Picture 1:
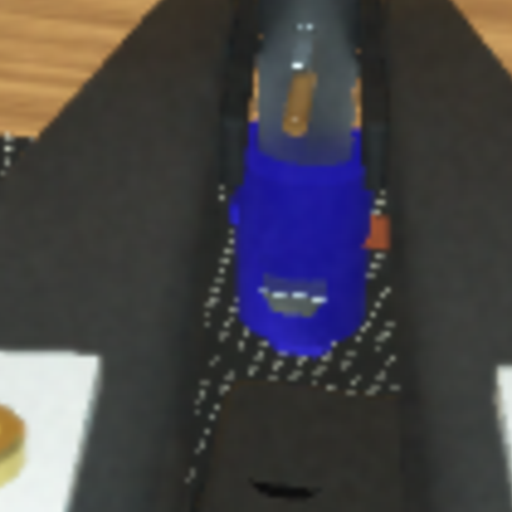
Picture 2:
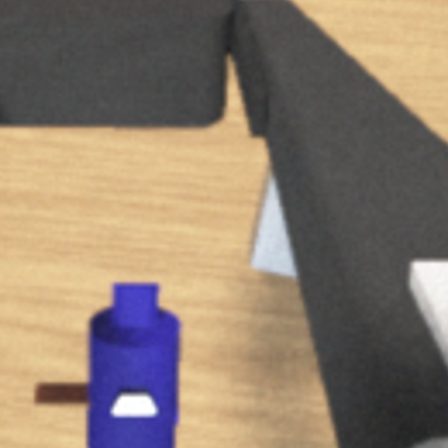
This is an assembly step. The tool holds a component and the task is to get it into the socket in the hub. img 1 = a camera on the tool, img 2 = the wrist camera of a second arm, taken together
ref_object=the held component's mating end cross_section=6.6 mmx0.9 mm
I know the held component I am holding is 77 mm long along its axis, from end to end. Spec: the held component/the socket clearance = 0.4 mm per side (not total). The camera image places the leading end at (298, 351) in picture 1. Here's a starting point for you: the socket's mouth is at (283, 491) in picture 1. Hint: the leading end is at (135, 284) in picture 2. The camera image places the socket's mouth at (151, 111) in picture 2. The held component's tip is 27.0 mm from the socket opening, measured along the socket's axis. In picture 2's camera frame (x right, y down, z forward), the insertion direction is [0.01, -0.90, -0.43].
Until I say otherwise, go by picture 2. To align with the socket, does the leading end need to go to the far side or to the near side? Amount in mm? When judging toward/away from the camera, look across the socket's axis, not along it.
Far side, 0.7 mm
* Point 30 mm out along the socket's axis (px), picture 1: (287, 327)
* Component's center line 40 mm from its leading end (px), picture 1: (307, 69)
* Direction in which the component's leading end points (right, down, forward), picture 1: [-0.01, 0.76, 0.65]
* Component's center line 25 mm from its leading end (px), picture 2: (131, 421)
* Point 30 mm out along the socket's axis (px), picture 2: (145, 299)
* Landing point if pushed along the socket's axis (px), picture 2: (141, 114)
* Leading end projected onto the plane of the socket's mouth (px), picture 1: (294, 498)
